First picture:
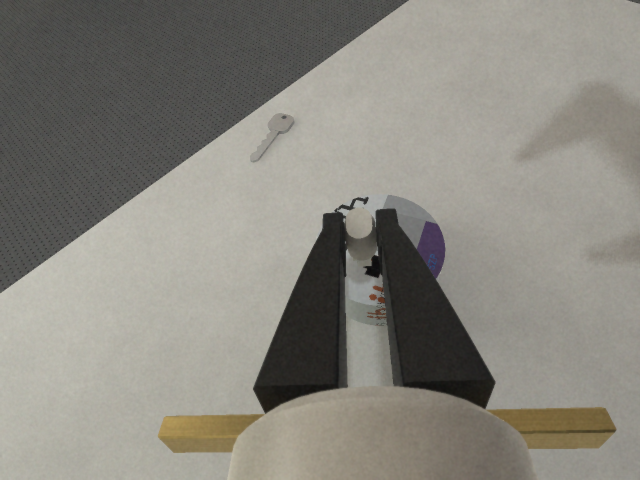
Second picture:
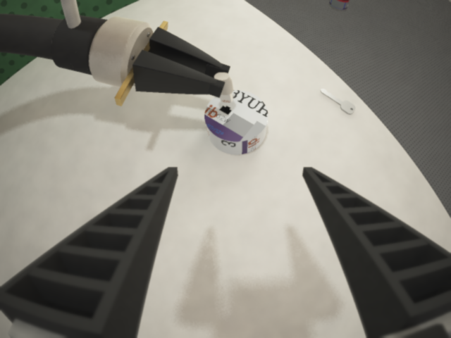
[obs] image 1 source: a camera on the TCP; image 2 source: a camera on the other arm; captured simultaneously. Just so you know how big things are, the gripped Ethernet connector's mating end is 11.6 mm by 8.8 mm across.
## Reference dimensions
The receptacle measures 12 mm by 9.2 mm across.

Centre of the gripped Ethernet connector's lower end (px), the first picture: (364, 255)
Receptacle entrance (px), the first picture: (375, 266)
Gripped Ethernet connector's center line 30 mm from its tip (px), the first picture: (359, 227)
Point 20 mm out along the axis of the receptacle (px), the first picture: (375, 246)
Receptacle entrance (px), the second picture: (225, 110)
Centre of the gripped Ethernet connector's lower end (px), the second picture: (227, 100)
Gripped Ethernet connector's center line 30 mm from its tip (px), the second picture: (222, 79)
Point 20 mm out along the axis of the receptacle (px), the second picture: (224, 98)
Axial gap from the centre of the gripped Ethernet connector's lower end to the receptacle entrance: 10.5 mm
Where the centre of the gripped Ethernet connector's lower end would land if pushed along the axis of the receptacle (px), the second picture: (227, 106)
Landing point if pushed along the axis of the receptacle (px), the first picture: (364, 265)

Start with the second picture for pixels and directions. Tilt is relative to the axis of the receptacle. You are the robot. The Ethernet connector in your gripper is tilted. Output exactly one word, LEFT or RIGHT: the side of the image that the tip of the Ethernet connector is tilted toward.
RIGHT

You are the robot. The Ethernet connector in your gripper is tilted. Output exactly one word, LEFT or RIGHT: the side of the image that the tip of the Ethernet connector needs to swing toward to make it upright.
LEFT

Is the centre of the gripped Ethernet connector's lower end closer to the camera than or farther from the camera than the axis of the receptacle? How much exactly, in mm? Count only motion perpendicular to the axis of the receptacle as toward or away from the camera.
Farther, 5.0 mm

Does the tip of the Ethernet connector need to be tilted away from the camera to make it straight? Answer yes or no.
yes

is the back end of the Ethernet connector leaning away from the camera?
yes

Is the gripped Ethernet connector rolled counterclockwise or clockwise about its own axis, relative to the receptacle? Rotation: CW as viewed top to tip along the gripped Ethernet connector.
Counterclockwise

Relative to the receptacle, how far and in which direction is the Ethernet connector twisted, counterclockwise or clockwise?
It's twisted 23° counterclockwise.

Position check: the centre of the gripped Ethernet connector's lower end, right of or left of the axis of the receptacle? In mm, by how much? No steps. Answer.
Right, 2.5 mm

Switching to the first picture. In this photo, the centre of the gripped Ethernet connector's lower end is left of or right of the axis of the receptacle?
Left

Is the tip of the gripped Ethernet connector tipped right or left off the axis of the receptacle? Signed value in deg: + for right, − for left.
2
